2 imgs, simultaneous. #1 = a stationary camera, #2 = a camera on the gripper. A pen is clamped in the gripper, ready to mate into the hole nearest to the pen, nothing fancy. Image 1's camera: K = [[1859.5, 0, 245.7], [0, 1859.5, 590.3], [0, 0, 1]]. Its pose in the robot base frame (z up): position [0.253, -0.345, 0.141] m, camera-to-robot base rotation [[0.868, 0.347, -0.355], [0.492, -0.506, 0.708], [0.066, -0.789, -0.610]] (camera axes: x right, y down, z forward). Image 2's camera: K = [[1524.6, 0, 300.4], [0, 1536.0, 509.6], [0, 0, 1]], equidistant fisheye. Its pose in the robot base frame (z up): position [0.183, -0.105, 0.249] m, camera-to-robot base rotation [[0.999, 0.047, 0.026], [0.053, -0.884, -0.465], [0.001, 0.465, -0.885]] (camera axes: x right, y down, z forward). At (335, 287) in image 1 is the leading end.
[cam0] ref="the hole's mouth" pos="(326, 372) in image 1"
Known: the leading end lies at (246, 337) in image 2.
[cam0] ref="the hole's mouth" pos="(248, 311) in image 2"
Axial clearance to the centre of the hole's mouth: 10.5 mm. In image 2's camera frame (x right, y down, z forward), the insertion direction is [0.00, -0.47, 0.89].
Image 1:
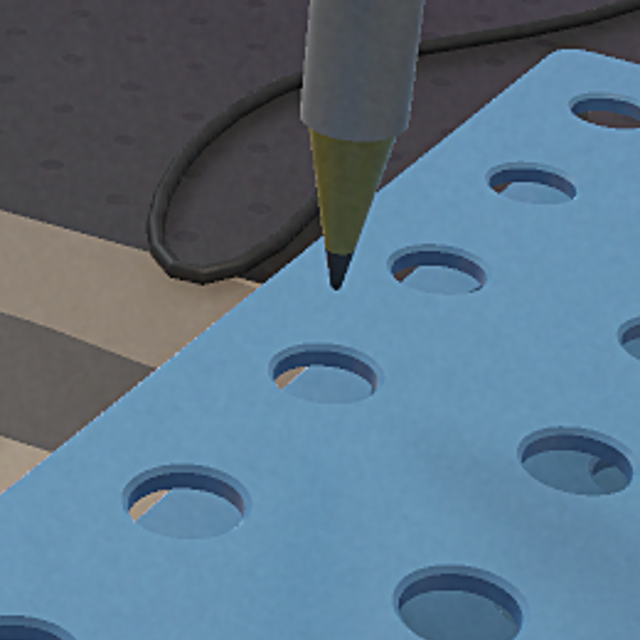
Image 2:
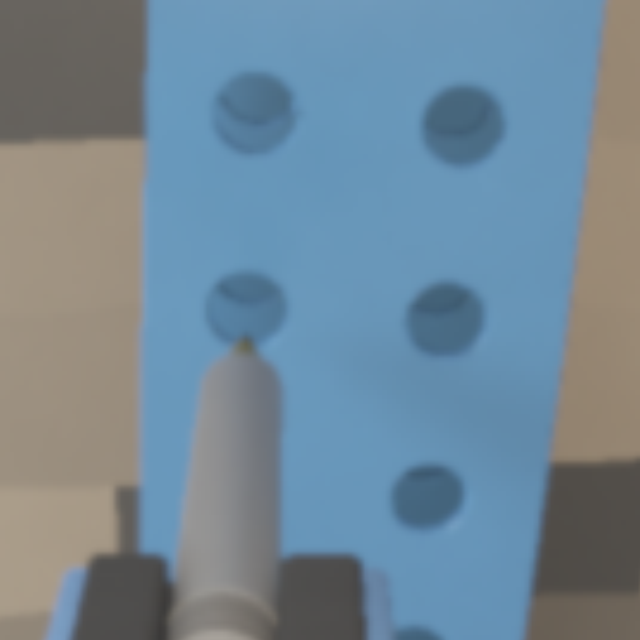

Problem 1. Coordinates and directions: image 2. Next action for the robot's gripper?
It's lined up and straight, so push it straight in.
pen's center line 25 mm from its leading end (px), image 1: (360, 61)
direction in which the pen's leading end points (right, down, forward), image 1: [-0.07, 0.79, 0.61]
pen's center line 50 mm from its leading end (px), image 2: (233, 501)
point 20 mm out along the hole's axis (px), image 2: (243, 363)
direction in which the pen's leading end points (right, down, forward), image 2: [0.00, -0.47, 0.88]
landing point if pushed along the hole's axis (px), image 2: (248, 311)
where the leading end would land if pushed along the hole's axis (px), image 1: (326, 372)
